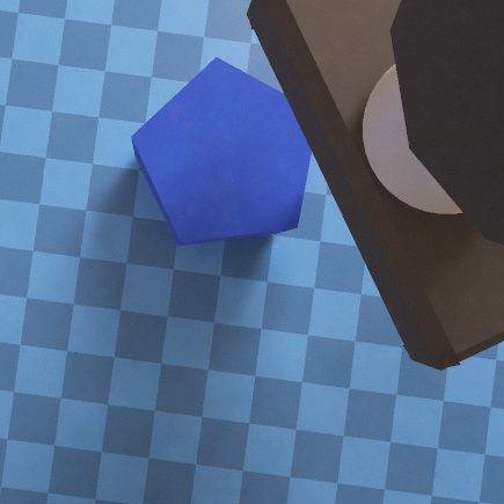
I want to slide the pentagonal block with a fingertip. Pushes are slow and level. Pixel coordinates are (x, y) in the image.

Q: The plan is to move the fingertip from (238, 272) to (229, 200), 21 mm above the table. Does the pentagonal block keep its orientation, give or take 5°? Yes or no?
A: Yes
